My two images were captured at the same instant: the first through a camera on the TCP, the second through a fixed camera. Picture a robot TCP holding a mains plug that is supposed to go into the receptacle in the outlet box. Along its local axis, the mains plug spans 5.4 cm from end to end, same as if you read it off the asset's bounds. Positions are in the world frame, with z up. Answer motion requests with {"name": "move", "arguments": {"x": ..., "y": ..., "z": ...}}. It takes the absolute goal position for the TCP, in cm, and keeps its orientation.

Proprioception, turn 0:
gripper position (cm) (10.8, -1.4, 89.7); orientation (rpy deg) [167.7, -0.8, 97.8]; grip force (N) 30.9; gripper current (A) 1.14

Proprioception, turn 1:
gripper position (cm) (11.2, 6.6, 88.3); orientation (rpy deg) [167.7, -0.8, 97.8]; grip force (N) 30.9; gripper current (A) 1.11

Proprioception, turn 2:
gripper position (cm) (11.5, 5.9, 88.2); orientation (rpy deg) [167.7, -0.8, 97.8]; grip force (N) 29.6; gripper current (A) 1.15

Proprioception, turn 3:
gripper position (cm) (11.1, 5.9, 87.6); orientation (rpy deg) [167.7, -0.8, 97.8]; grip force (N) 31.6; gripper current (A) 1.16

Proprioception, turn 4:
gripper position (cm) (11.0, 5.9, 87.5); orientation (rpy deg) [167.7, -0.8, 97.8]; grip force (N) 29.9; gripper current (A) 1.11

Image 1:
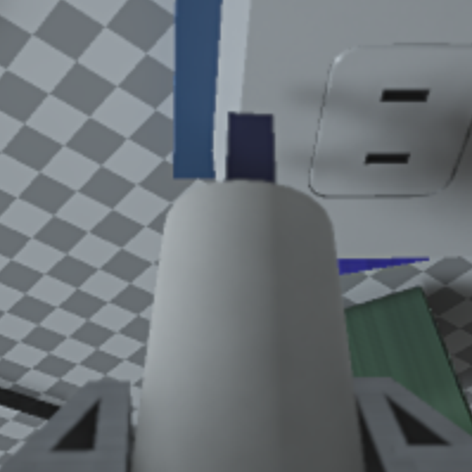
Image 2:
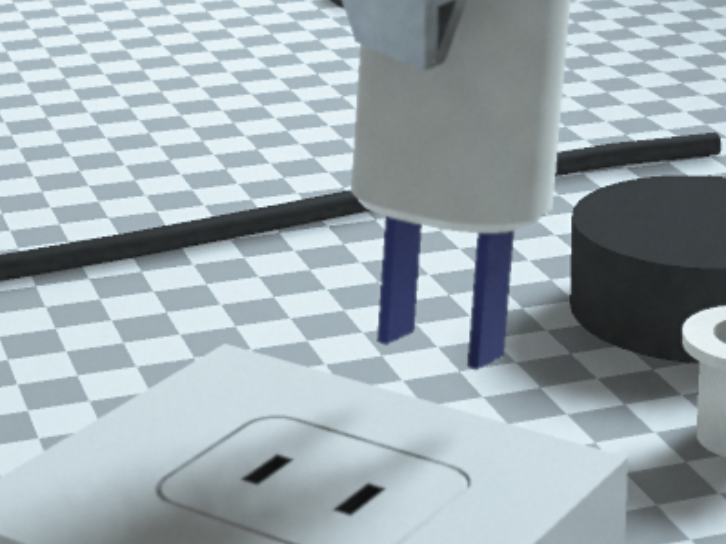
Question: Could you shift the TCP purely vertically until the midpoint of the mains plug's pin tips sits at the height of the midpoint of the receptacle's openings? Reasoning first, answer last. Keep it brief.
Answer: Now at (11.0, 5.9, 87.5)
Move by (0.0, 0.0, -0.7)
x: 11.0 + 0.0 = 11.0
y: 5.9 + 0.0 = 5.9
z: 87.5 - 0.7 = 86.8
=> {"name": "move", "arguments": {"x": 11.0, "y": 5.9, "z": 86.8}}
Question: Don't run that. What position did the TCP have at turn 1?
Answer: (11.2, 6.6, 88.3)
